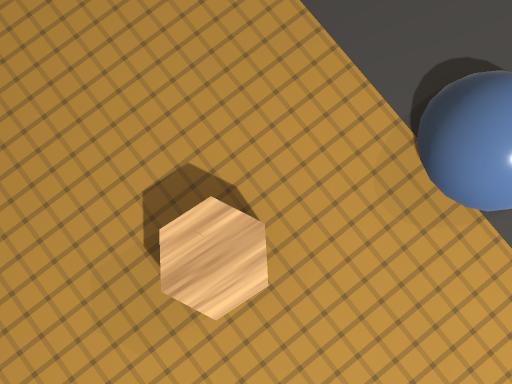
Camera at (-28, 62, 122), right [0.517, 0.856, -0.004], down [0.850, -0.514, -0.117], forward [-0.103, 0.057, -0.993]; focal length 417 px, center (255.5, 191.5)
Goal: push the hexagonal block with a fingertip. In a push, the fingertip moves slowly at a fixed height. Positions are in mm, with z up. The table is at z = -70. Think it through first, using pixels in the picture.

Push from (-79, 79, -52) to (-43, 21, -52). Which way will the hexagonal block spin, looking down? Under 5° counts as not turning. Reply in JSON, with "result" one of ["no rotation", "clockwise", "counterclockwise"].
Center of mass: (216, 256)
Path: (228, 118) to (153, 260)
Looking along the push, its line passes 22 mm right of the center of mass.
Pushing on the right turns it counterclockwise.
Answer: {"result": "counterclockwise"}
